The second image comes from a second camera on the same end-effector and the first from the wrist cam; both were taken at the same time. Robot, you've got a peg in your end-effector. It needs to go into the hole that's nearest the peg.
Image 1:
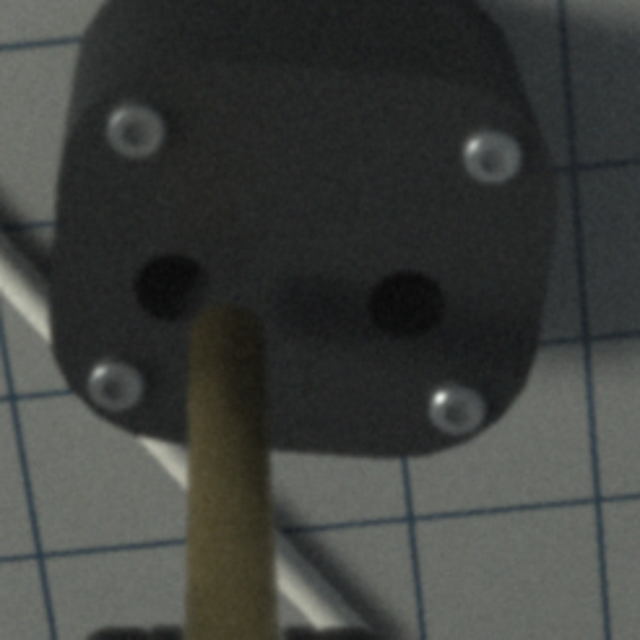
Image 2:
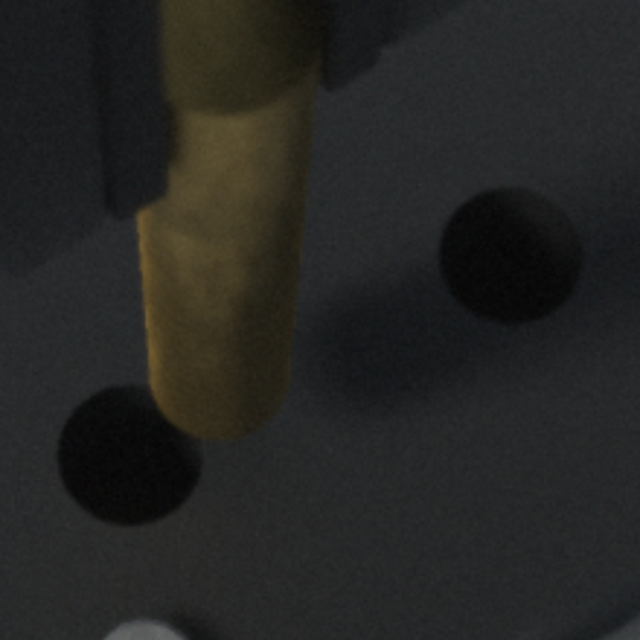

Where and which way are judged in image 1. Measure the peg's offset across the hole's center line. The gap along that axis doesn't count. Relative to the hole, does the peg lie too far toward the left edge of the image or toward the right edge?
It lies too far toward the right edge.
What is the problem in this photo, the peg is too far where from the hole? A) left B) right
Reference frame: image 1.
B
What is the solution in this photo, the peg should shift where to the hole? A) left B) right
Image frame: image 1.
A
